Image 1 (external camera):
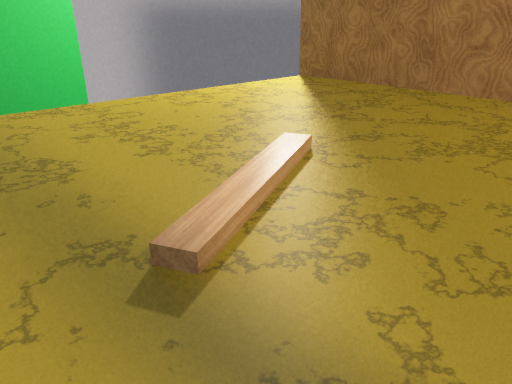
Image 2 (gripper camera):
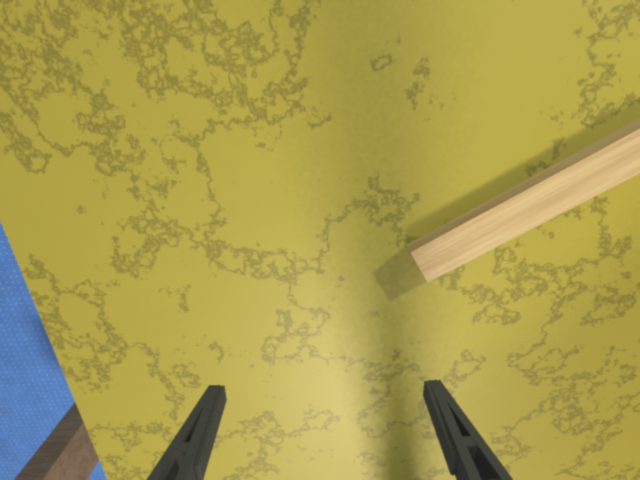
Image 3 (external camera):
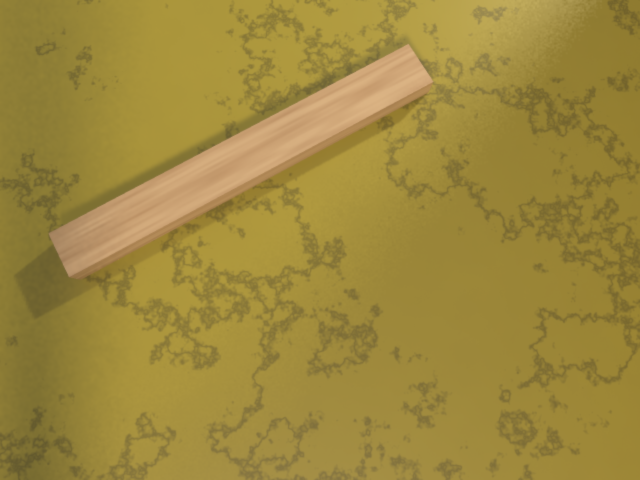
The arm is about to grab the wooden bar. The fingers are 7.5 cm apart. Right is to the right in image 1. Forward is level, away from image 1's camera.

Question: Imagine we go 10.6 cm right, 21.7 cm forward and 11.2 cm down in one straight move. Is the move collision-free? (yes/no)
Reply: yes
